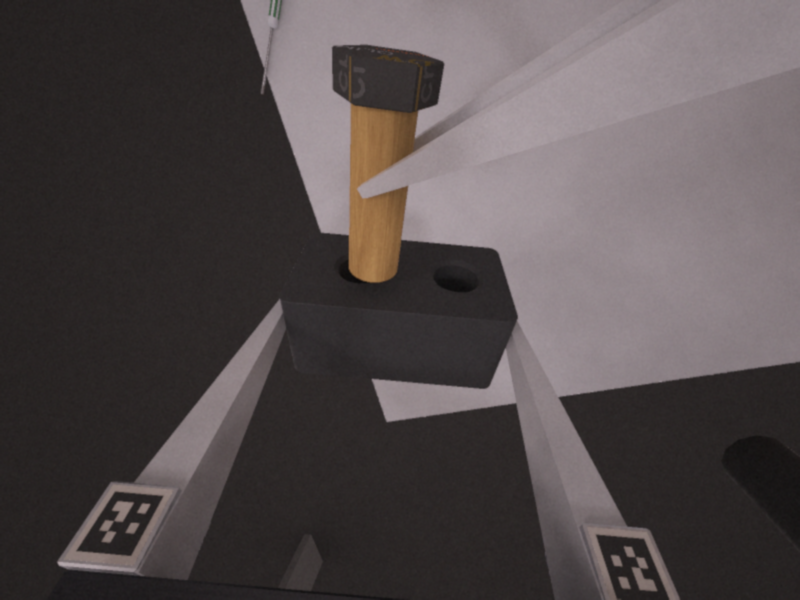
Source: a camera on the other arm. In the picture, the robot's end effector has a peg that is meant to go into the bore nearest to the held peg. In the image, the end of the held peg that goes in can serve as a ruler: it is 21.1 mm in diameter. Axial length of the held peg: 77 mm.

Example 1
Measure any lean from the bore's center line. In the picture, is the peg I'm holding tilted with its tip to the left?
Yes
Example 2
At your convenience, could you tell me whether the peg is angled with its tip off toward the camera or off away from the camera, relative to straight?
Away
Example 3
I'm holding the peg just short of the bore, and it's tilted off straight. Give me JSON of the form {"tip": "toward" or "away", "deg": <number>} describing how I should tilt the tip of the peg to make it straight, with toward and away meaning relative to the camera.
{"tip": "toward", "deg": 2}
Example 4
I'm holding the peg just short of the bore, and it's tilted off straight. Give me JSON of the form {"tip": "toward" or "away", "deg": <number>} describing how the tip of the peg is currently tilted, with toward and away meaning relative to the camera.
{"tip": "away", "deg": 2}
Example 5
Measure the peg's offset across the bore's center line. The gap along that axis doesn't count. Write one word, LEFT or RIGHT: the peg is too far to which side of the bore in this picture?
RIGHT
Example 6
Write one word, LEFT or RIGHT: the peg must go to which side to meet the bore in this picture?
LEFT
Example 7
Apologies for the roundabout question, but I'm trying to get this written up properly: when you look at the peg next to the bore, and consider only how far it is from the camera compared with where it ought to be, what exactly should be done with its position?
Move it farther from the camera
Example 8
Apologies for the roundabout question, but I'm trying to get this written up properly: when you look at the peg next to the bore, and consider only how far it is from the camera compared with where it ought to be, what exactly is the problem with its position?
It's too close to the camera
